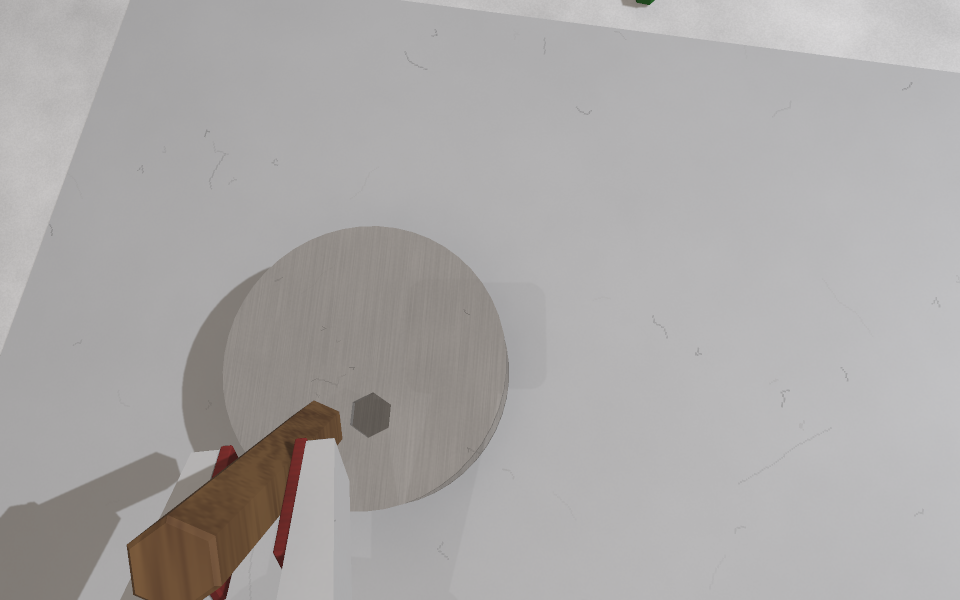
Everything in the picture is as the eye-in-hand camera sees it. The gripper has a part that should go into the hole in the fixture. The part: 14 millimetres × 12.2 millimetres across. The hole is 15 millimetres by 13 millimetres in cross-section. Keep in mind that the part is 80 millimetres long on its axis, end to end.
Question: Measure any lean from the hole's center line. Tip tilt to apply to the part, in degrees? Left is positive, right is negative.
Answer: -4°
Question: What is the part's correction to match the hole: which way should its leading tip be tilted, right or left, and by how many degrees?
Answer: Right, 4 degrees
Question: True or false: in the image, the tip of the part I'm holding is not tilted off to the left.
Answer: False
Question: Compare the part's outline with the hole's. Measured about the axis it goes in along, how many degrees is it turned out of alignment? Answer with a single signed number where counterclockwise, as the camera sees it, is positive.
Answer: +9 degrees
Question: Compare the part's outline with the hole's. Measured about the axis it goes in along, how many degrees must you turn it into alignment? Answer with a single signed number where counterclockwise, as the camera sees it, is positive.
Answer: -9 degrees
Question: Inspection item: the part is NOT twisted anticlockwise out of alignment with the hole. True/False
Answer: False
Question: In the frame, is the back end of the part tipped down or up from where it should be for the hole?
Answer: down
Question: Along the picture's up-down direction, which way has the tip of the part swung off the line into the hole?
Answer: Upward
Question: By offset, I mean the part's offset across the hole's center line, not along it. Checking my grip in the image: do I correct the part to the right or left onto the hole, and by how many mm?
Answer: Right, 0.8 mm
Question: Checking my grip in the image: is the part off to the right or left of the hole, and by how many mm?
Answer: Left, 0.8 mm
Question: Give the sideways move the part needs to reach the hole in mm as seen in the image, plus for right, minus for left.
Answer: +0.8 mm
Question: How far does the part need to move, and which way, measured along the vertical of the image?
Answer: 7.1 mm toward the top
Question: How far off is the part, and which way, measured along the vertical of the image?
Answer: 7.1 mm toward the bottom
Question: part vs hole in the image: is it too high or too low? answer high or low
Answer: low
